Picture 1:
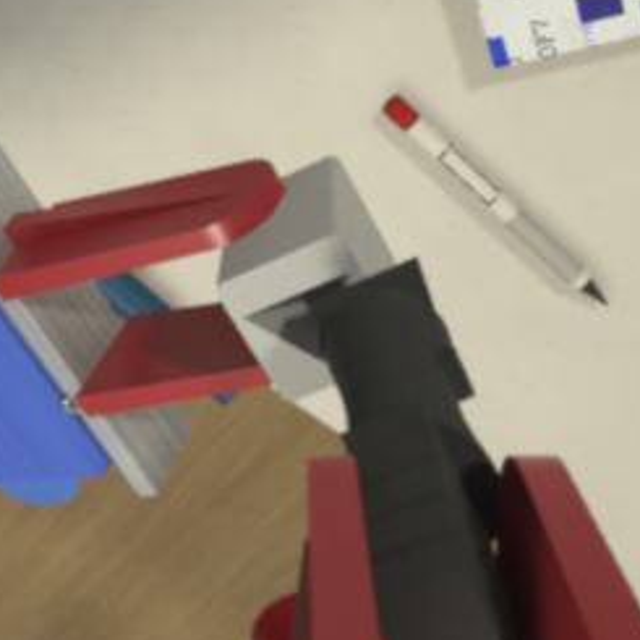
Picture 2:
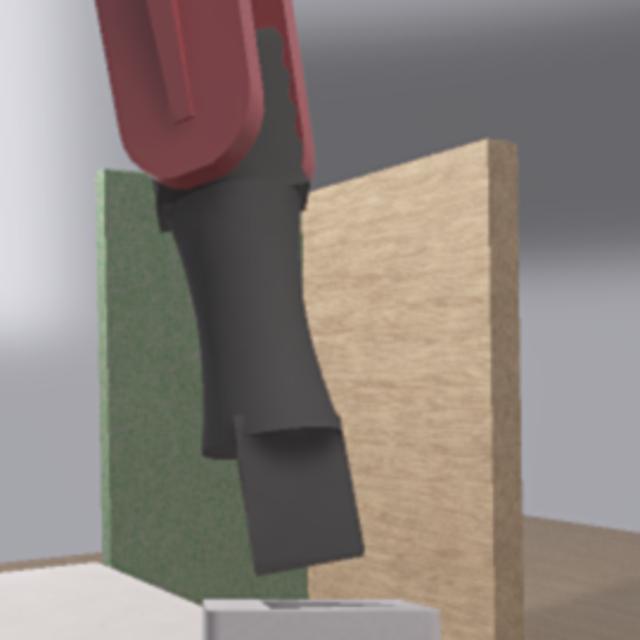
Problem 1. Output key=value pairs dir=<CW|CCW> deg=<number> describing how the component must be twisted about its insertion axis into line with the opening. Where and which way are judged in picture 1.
dir=CCW deg=2.7
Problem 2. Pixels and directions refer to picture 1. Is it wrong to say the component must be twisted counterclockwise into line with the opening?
No
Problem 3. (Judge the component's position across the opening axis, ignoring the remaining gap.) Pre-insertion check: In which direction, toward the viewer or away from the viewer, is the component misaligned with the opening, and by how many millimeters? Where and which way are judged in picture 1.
Toward the viewer, 6.0 mm
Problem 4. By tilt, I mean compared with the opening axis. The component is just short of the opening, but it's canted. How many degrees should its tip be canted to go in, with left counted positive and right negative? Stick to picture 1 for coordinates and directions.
-2.3°
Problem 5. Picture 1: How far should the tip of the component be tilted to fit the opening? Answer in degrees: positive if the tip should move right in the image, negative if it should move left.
+2.3°
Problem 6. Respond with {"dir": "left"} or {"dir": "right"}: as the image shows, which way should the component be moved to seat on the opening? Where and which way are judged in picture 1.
{"dir": "left"}
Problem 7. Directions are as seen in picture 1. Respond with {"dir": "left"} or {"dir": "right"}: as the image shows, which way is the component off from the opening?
{"dir": "right"}
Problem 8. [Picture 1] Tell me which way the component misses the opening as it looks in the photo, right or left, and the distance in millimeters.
Right, 11.2 millimeters
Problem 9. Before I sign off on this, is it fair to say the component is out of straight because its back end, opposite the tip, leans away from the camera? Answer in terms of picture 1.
No
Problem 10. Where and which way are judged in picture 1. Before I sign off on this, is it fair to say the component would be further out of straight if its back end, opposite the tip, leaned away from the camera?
No
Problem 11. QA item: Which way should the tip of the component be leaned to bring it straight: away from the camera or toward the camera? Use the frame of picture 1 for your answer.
The tip should be leaned 9.8° toward the camera.
